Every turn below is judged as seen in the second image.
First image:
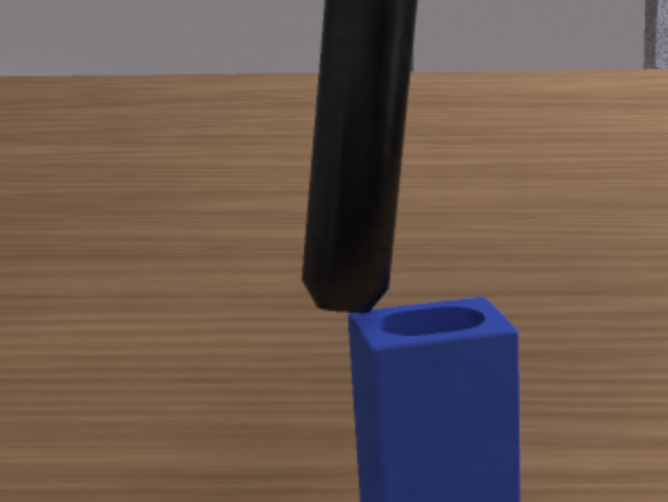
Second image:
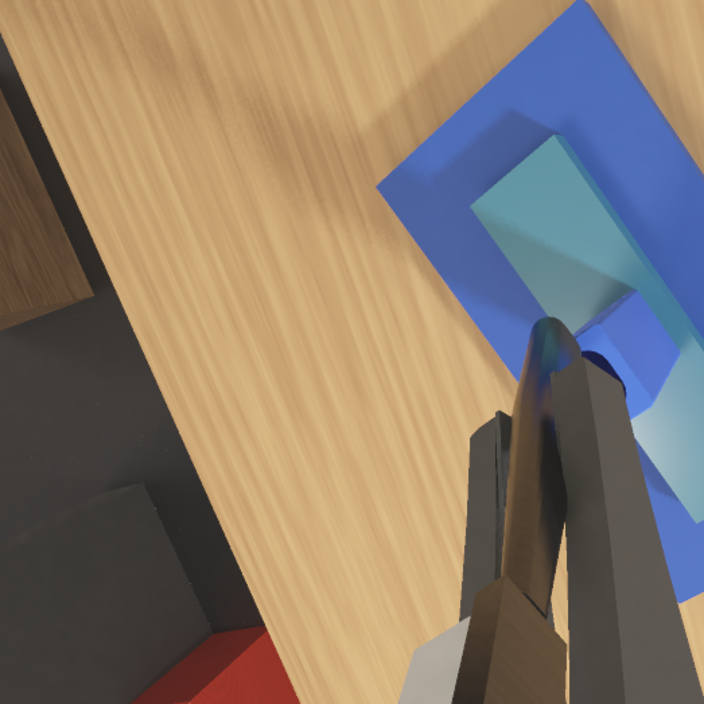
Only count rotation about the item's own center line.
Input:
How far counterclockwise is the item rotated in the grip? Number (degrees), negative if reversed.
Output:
-4
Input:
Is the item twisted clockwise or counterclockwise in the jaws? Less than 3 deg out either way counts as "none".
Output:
Clockwise
